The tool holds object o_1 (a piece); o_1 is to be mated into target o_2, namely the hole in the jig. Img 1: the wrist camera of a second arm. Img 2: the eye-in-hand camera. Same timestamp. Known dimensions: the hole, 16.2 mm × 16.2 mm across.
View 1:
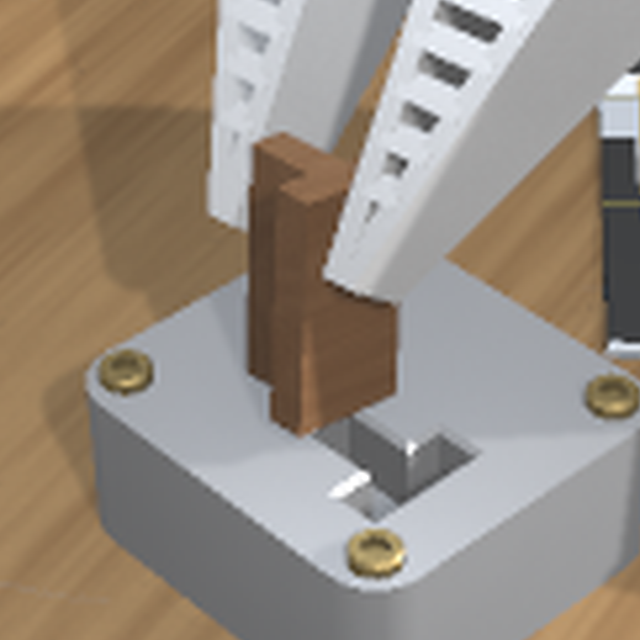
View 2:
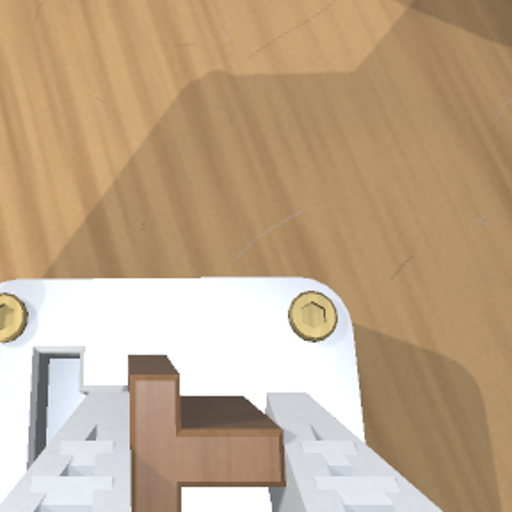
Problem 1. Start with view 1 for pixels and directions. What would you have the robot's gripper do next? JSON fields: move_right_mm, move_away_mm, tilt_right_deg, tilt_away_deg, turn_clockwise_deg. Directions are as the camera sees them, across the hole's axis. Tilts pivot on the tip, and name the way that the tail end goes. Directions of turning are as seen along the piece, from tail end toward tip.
{"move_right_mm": 8.5, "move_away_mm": -9.3, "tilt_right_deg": -3, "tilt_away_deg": -10, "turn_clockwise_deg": 0}
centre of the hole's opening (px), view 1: (376, 451)
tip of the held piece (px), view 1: (304, 394)
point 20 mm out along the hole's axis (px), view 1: (375, 317)
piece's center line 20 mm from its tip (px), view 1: (309, 245)
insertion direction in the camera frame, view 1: [0.01, 0.77, 0.64]
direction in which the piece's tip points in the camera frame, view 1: [-0.05, 0.87, 0.50]
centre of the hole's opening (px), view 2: (93, 415)
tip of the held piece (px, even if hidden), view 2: (185, 415)
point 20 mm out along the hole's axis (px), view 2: (73, 410)
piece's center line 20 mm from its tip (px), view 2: (198, 439)
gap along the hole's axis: 1.1 mm
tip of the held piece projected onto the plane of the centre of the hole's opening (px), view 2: (185, 415)
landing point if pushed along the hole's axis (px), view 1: (304, 400)
